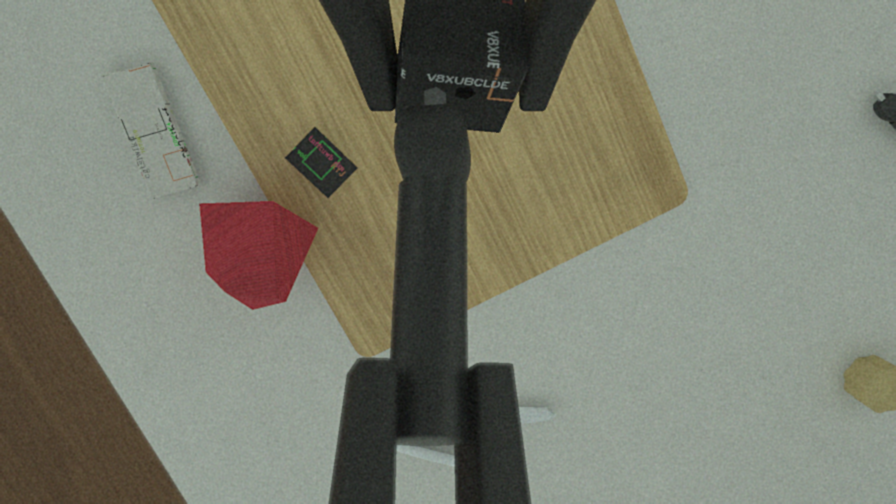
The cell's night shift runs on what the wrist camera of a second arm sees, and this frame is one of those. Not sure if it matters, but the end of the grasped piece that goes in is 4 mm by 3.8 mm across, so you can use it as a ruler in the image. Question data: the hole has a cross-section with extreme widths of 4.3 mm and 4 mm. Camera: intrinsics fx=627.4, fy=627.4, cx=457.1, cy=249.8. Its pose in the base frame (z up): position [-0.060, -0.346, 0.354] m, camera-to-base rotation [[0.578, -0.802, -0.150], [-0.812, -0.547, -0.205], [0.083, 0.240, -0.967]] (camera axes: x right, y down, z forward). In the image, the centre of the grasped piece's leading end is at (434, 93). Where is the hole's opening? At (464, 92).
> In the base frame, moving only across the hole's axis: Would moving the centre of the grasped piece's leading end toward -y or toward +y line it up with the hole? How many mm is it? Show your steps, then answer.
Move to the right ≈ 5.7 mm, along [0.58, -0.81, 0.07]
Move further from the camera ≈ 2.6 mm, along [-0.43, -0.38, -0.82]
y: 5.7 × -0.81 + 2.6 × -0.38 = -5.6 mm
So: -y, 5.6 mm

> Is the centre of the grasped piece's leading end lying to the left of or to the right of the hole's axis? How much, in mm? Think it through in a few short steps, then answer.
Leading end at (434, 93), hole at (464, 92)
Gap along the axis ≈ 2.1 mm
Pushed straight in, it lands at (434, 84)
Its miss has a component of 30.0 px to the left
Scale that way ≈ 5.29 px/mm
Offset = 30.0 / 5.29 = 5.7 mm
So: Left, 5.7 mm

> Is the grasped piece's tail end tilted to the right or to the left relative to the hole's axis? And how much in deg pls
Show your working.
Leading end at (434, 93)
50 mm back along its center line: (428, 355)
If it were straight, that would be at (432, 362)
The difference has a component of 2.8 px to the left
At about 6.48 px/mm, that's 2.8 / 6.48 = 0.4 mm
Its tail end leans asin(0.4 / 50) = 0° that way
So: 0 degrees

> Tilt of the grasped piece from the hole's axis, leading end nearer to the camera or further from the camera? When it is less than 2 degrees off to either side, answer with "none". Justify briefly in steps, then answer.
Leading end at (434, 93)
50 mm back along its center line: (428, 355)
If it were straight, that would be at (432, 362)
The difference has a component of 5.2 px nearer to the camera
At about 1.3 px/mm, that's 5.2 / 1.3 = 4.0 mm
Its tail end leans asin(4.0 / 50) = 5° that way, so its leading end points further from the camera
So: Further

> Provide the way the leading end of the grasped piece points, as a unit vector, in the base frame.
[0.66, 0.40, -0.64]

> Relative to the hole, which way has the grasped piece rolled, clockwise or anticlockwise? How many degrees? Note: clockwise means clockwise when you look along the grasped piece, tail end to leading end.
Anticlockwise, 16 degrees

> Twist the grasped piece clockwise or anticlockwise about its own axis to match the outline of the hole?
Clockwise

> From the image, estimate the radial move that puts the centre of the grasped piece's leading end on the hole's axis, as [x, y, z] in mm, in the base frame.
[2.1, -5.6, -1.7]

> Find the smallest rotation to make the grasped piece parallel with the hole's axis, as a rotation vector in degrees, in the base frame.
[3, -4, 1]

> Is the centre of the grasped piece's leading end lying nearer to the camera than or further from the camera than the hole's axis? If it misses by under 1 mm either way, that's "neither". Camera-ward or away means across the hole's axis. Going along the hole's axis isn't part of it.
Nearer

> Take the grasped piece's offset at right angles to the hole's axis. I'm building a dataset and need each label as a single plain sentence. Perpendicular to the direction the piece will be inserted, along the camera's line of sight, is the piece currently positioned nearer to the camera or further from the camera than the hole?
It is positioned nearer to the camera.

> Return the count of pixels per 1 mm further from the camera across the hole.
3.1

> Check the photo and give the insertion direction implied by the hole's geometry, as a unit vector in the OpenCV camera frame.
[-0.01, -0.93, 0.36]

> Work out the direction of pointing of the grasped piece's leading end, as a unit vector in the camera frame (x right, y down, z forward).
[0.00, -0.90, 0.43]
